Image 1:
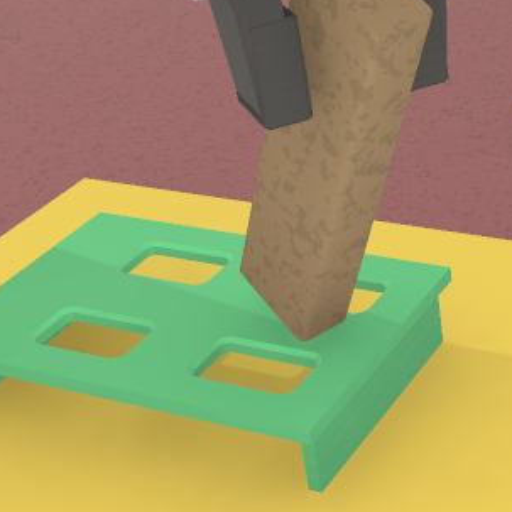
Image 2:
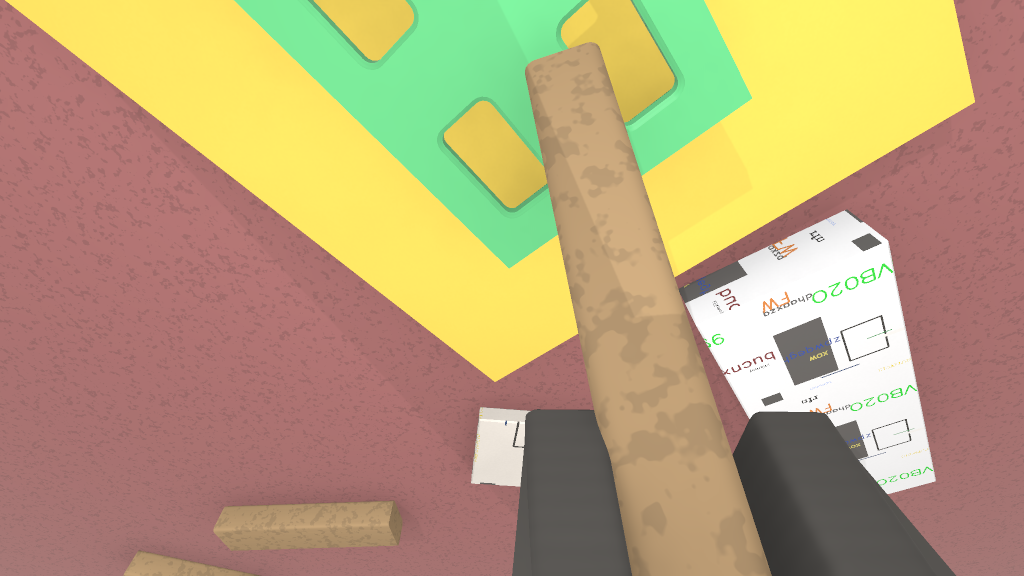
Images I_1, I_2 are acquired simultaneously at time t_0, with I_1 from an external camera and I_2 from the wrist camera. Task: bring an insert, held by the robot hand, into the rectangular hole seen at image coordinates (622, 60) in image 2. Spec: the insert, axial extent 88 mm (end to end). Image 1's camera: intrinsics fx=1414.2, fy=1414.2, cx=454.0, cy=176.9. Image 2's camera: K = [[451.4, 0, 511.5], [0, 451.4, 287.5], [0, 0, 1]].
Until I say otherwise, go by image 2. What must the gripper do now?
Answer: Swing the insert's tail end 7° left and 27° up in the image, pivoting on its tip. Twist it 23° counterclockwise, as seen from its tail end. Move the insert 0.0099 m right and 0.0067 m up in the image. Then guide it straight in.
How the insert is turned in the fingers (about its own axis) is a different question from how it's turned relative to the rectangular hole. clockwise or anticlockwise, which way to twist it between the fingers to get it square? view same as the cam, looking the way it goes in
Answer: clockwise
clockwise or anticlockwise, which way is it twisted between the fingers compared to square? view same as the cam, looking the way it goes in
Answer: anticlockwise
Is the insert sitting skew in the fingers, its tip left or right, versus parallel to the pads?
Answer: left
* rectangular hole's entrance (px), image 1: (328, 288)
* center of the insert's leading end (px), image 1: (292, 292)
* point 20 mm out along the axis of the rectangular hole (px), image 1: (316, 209)
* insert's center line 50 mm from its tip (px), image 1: (329, 135)
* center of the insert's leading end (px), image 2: (570, 105)
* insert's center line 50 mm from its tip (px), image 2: (636, 359)
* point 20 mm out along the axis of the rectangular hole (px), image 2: (648, 85)
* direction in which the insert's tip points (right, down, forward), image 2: [-0.13, -0.89, 0.44]
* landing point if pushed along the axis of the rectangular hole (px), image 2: (567, 97)
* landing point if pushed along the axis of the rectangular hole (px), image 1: (296, 315)
